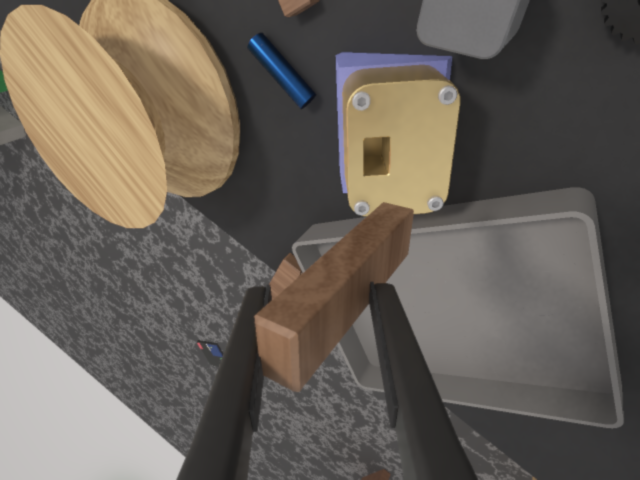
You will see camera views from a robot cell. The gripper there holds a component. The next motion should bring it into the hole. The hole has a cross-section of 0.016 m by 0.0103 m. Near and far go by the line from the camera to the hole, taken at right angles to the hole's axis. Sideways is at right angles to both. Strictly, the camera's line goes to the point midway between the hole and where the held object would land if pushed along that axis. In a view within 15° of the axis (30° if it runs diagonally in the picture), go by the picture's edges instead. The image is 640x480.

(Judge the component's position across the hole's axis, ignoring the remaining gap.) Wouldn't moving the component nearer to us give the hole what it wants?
Yes

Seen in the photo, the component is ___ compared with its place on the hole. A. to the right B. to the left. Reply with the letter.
B

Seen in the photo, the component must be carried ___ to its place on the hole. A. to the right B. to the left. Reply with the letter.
A

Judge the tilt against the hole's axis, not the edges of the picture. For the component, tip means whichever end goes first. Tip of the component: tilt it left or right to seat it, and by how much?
Left by 29°

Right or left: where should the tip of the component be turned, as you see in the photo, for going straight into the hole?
left

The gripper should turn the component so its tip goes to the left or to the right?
So the tip goes to the left.

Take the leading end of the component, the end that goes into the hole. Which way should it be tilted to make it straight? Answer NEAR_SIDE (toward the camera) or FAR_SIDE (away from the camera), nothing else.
NEAR_SIDE

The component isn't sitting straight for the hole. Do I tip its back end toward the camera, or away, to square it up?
Away

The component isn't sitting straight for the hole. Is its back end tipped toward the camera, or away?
Toward
